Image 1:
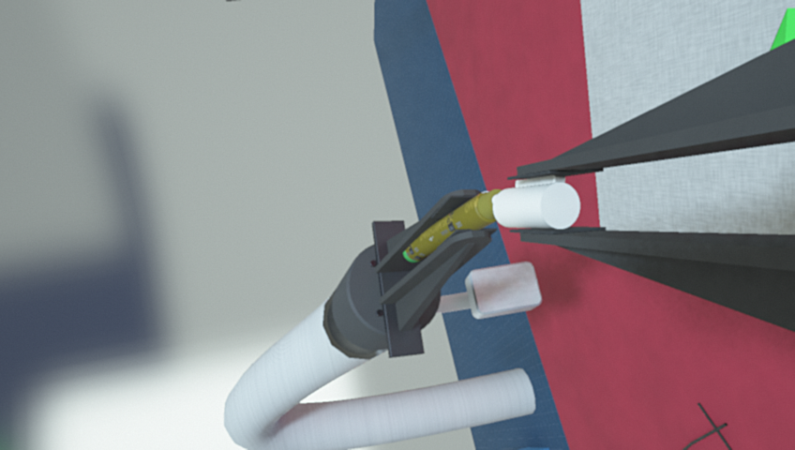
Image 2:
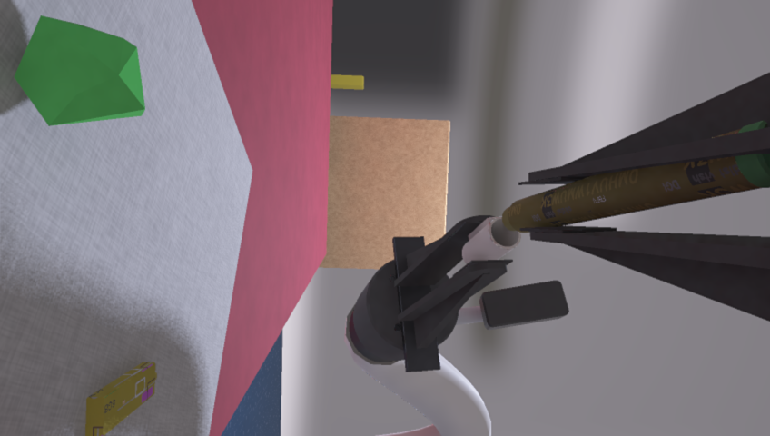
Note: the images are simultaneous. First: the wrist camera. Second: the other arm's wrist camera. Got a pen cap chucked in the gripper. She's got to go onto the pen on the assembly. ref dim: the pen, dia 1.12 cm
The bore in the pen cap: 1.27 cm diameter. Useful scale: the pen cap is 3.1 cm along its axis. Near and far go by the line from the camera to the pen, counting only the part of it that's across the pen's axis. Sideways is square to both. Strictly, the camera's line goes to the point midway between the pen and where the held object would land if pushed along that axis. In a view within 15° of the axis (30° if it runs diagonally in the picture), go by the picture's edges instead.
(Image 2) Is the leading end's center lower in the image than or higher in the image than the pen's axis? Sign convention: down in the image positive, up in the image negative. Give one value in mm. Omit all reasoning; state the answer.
+5
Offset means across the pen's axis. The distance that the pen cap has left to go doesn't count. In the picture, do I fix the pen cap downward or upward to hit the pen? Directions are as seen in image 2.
Fix it upward in the picture.
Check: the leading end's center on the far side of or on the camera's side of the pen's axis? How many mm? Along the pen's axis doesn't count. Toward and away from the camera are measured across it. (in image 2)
camera's side, 1 mm
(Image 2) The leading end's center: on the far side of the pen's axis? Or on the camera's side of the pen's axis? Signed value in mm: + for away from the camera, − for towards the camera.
-1
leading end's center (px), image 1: [510, 207]
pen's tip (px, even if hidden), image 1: [504, 197]
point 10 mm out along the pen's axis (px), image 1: [518, 189]
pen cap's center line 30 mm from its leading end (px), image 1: [558, 205]
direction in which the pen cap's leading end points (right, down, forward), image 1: [-0.30, -0.01, 0.95]
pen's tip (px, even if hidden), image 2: [507, 220]
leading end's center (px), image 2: [505, 232]
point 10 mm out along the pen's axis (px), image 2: [495, 223]
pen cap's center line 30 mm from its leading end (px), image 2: [477, 254]
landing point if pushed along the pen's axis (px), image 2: [507, 232]
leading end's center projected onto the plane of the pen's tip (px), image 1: [507, 209]
